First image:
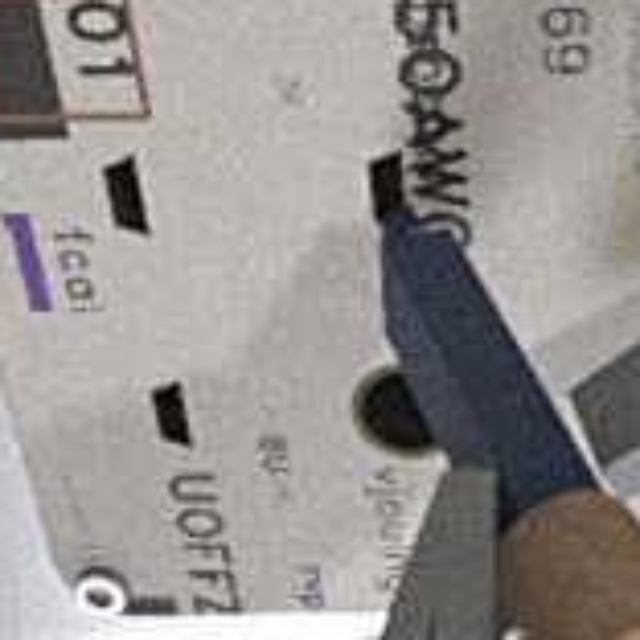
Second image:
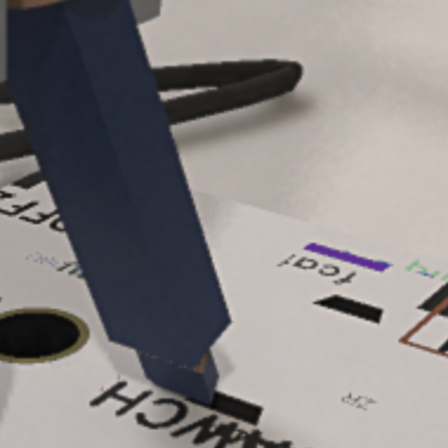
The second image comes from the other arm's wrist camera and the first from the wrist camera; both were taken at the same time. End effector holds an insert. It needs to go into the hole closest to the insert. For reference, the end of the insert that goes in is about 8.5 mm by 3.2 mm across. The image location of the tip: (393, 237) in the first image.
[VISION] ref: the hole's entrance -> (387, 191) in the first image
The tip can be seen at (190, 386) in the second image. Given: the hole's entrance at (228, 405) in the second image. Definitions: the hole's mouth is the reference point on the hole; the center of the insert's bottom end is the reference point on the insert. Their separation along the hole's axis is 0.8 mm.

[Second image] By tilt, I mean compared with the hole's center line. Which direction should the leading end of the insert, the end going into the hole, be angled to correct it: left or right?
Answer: left
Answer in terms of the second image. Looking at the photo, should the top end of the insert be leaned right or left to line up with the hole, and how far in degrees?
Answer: Right, 14°
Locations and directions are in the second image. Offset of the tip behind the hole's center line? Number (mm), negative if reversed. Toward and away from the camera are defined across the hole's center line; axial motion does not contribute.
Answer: 2.4
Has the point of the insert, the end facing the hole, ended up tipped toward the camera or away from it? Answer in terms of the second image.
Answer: Away from it
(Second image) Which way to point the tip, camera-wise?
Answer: Toward the camera.
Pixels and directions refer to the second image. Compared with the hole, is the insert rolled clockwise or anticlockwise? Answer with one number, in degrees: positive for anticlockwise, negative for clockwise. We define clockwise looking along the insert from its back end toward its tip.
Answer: -3
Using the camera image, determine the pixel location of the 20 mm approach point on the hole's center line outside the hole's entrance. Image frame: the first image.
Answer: (368, 297)
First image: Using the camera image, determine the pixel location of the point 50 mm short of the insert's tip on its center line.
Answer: (564, 557)
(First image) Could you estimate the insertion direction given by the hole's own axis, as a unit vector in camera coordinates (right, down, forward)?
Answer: [0.01, -0.65, 0.76]
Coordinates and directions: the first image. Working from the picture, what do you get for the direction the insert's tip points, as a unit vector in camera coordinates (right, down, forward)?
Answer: [-0.33, -0.65, 0.68]
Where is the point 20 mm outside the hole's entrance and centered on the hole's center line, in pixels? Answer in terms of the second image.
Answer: (231, 228)
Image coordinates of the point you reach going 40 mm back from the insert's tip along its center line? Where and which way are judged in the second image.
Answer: (76, 71)
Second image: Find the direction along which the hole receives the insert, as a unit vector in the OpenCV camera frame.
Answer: [-0.03, 0.88, 0.47]
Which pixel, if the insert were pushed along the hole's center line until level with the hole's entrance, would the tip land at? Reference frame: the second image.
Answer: (190, 393)
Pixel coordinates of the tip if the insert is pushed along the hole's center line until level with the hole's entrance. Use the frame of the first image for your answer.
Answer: (394, 234)
